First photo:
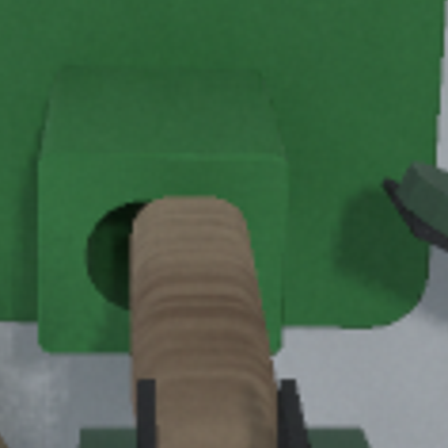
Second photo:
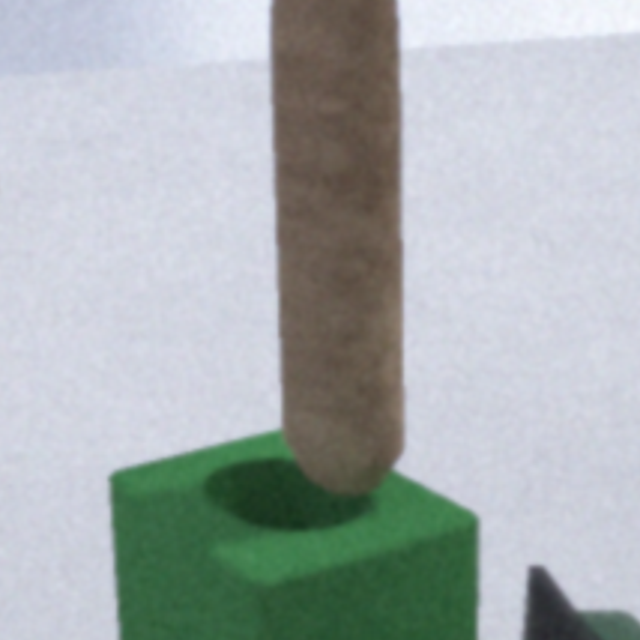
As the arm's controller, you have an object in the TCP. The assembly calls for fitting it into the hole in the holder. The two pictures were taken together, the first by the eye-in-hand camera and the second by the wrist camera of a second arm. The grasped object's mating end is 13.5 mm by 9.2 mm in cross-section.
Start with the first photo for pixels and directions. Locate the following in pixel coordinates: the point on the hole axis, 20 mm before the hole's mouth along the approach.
(164, 327)

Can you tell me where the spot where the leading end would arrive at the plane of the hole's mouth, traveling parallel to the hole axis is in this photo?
(188, 218)

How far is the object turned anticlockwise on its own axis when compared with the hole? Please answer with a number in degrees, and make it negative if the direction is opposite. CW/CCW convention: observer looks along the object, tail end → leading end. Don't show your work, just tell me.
1

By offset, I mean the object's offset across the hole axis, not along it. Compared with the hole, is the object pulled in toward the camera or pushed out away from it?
Pulled in

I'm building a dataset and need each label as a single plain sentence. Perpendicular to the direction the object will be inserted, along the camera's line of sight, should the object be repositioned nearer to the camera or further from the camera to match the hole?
It should be repositioned further from the camera.

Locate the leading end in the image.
(188, 222)

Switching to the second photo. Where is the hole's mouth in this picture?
(284, 492)

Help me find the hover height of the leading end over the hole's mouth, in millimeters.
1.4 mm

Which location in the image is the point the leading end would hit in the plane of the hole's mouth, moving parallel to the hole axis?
(343, 491)

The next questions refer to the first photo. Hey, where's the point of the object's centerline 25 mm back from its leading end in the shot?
(196, 308)

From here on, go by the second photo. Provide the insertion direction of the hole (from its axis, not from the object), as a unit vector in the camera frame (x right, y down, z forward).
[0.07, 0.97, 0.25]

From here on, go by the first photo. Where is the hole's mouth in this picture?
(162, 257)

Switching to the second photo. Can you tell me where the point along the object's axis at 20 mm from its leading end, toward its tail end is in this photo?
(339, 285)

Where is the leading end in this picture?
(343, 478)
